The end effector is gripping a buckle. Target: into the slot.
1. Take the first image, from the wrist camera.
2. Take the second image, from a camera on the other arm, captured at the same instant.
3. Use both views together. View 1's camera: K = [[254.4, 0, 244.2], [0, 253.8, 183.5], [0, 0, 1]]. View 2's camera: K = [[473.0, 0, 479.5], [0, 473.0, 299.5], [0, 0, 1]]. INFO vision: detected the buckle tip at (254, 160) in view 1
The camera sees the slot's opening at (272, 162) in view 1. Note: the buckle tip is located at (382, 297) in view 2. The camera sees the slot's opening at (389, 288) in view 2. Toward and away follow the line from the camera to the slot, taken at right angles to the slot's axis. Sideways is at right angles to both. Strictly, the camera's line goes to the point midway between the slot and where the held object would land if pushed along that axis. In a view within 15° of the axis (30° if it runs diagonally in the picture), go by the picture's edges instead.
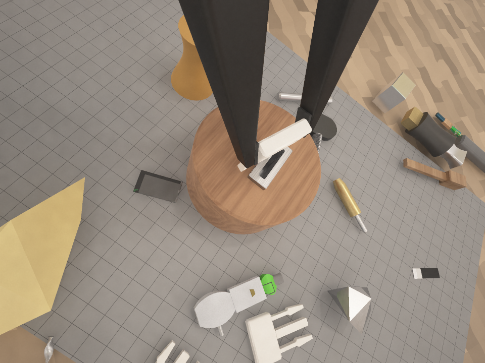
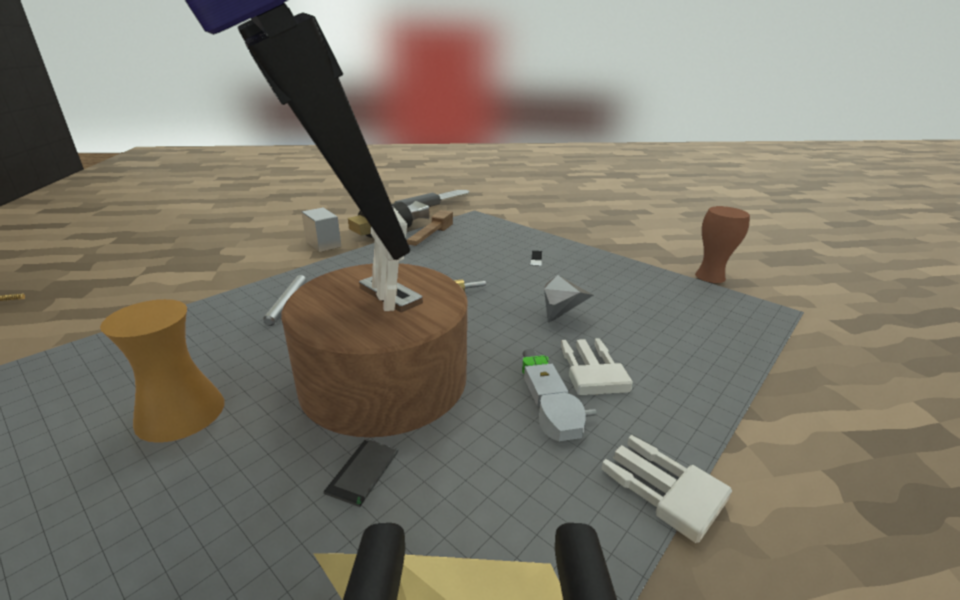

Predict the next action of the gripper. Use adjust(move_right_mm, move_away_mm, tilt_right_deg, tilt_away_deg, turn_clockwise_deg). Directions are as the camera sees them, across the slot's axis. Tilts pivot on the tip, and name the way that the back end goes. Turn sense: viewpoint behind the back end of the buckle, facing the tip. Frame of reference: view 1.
adjust(9.4, 8.9, -6, 6, -21)
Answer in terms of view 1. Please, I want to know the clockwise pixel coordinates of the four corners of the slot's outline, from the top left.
(279, 145), (285, 150), (264, 179), (257, 174)
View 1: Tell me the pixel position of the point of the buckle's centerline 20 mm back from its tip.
(266, 151)
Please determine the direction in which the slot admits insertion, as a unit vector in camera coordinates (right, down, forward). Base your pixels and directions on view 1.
[-0.29, 0.30, 0.91]
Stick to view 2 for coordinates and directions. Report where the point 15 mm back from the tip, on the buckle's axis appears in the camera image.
(384, 271)
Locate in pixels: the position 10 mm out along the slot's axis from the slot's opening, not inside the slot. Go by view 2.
(388, 270)
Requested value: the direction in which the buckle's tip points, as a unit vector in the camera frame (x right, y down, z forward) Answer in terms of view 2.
[-0.16, 0.86, 0.48]
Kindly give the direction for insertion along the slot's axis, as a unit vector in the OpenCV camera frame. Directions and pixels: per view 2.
[-0.03, 0.88, 0.48]
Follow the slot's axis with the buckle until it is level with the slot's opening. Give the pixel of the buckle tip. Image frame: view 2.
(383, 300)
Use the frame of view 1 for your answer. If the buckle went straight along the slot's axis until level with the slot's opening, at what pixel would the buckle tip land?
(253, 160)
